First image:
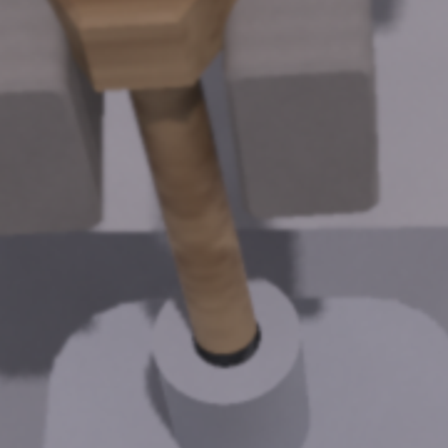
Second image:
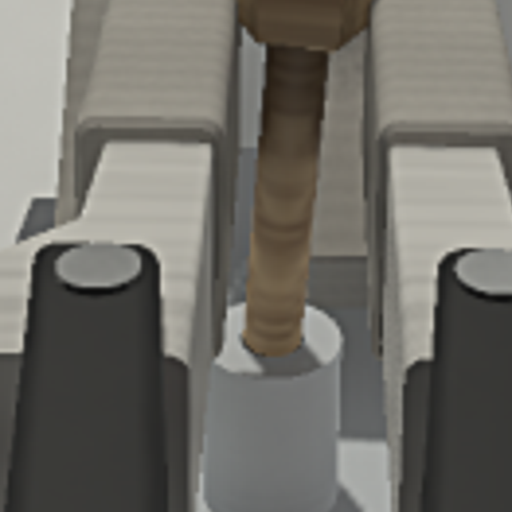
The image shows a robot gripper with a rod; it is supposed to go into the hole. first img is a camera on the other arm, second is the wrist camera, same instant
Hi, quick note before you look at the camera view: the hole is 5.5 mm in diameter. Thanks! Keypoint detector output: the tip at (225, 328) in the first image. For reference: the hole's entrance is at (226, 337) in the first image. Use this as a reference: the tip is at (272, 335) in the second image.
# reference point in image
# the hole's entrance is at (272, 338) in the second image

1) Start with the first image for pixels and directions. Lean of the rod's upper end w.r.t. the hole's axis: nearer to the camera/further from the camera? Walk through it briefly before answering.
Tip at (225, 328)
30 mm back along its center line: (158, 60)
If it were straight, that would be at (185, 113)
The difference has a component of 60.4 px further from the camera
At about 12.53 px/mm, that's 60.4 / 12.53 = 4.8 mm
Its upper end leans asin(4.8 / 30) = 9° that way, so its tip points nearer to the camera
=> further

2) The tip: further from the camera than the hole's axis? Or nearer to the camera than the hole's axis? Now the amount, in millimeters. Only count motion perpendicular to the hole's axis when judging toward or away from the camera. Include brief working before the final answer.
The first image: tip at (225, 328), hole at (226, 337)
The second image: tip at (272, 335), hole at (272, 338)
Let g be the gap along the axis, d the offset away from the first image's camera, and s the offset to the right in the first image
s ≈ 0.0 mm
In the first image it looks 0.7 mm out along the axis: 0.47 g + 0.88 d = 0.7
In the second image it looks 0.2 mm out along the axis: 0.83 g - 0.55 d - 0.07 s = 0.2
Solving: g = 0.6 mm, d = 0.5 mm
=> further, 0.5 mm

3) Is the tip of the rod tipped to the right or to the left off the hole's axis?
right
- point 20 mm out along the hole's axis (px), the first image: (201, 204)
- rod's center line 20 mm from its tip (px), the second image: (289, 144)
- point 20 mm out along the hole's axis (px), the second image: (275, 126)
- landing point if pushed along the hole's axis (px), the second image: (272, 341)
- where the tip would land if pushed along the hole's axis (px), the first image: (226, 331)
